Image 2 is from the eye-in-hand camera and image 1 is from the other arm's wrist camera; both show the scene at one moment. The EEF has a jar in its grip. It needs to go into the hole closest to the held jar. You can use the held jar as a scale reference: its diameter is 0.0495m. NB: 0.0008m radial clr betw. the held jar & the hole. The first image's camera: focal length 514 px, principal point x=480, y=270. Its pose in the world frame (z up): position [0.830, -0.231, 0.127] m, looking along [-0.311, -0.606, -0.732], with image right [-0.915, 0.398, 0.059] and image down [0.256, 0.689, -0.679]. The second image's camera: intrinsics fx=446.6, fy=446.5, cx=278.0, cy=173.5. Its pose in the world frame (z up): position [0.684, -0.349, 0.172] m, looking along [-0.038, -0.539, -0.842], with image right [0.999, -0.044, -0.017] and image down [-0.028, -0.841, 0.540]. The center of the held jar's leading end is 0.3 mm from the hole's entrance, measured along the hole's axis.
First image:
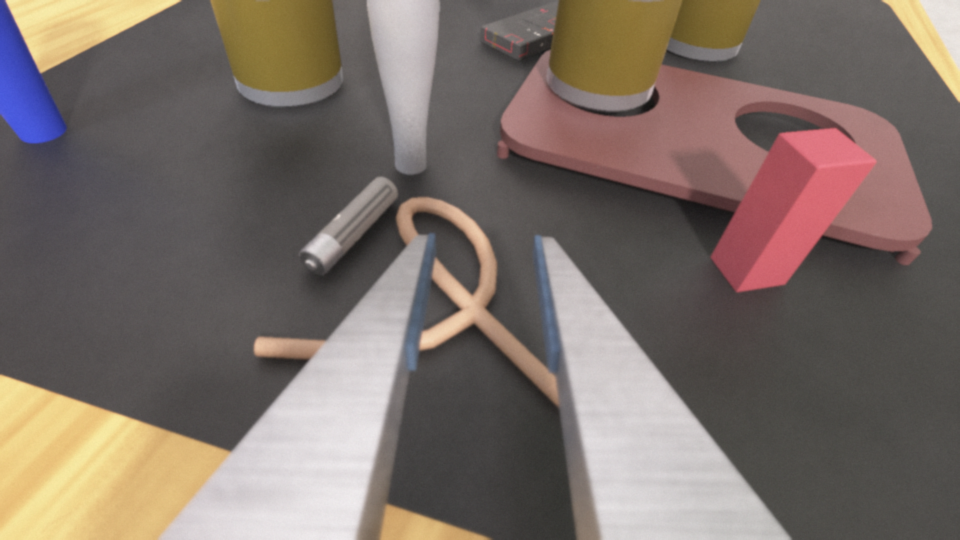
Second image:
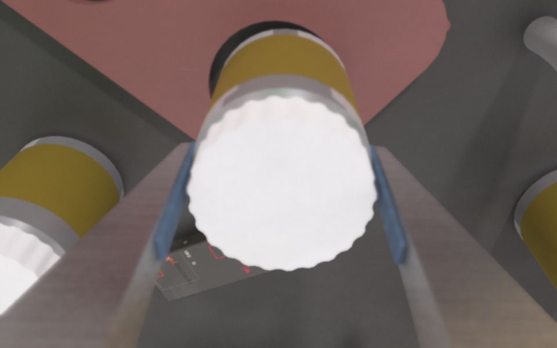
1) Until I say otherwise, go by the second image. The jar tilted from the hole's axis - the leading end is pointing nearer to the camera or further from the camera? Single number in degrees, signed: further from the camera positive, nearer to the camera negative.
0
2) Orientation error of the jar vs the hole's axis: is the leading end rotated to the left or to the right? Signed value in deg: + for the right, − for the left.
0
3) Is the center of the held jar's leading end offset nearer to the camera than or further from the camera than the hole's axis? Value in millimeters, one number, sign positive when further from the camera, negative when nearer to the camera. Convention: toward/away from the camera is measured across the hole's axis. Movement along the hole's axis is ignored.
1.4
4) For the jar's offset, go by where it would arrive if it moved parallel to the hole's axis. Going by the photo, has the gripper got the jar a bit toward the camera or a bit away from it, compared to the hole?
A bit away from the camera, 1.4 mm.
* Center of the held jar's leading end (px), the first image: x=597, y=86
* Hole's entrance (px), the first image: x=605, y=88
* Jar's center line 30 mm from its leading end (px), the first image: x=613, y=21
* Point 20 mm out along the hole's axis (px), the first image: x=615, y=46
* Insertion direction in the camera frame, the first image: [-0.06, 0.68, 0.73]
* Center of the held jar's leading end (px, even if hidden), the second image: x=283, y=93
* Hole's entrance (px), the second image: x=275, y=88
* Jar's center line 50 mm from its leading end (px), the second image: x=282, y=159
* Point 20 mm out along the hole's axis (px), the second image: x=273, y=110
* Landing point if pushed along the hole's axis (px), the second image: x=283, y=92
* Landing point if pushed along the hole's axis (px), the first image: x=597, y=87
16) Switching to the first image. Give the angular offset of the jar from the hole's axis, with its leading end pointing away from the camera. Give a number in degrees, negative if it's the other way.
0
